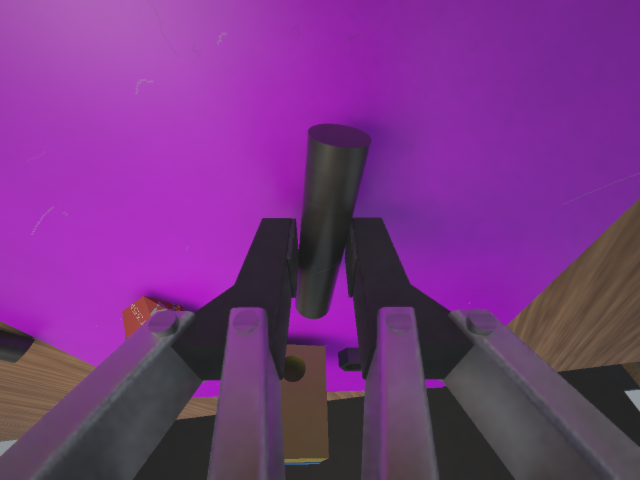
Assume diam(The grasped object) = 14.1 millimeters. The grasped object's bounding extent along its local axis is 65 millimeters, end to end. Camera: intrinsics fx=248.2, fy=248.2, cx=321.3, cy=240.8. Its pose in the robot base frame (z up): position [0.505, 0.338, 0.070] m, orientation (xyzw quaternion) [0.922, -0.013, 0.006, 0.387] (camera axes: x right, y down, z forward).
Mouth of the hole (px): [293, 367]
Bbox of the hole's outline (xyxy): [280, 354, 305, 382]
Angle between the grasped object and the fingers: 90 degrees
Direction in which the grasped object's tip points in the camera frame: [-0.12, 0.73, 0.67]
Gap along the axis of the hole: 69 mm
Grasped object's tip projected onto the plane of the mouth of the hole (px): [295, 364]
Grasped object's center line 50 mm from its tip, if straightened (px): [342, 201]

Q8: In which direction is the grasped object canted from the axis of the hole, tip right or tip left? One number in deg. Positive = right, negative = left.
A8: 4

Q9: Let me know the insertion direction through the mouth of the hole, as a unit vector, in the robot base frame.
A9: [-0.19, -0.98, 0.00]

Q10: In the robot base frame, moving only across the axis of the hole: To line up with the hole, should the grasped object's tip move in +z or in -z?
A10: +z

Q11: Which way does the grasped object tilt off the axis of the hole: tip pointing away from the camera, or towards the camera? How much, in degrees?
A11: Towards, 2 degrees

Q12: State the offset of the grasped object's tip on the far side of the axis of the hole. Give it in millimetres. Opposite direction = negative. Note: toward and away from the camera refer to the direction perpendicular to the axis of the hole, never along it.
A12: 2

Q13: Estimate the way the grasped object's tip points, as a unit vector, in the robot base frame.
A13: [-0.14, -0.99, 0.05]

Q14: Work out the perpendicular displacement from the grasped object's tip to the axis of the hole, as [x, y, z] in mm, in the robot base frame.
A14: [-1.0, 0.2, 2.2]

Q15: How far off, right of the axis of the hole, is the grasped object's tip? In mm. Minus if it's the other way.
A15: 0
